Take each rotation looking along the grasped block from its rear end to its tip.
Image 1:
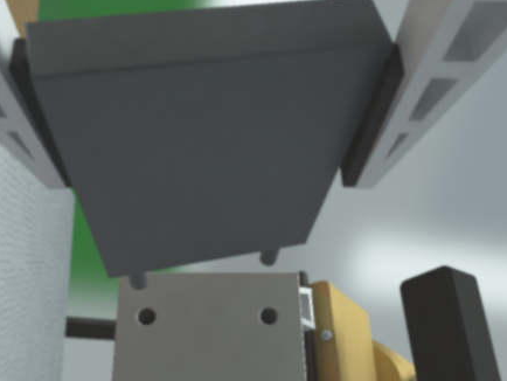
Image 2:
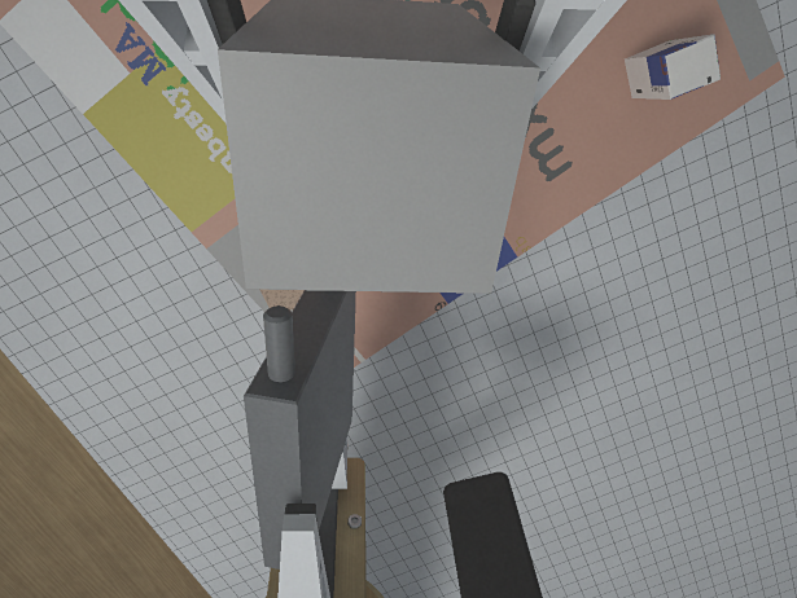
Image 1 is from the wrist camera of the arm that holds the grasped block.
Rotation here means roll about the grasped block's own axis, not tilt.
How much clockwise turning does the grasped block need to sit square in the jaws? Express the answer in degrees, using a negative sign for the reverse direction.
12
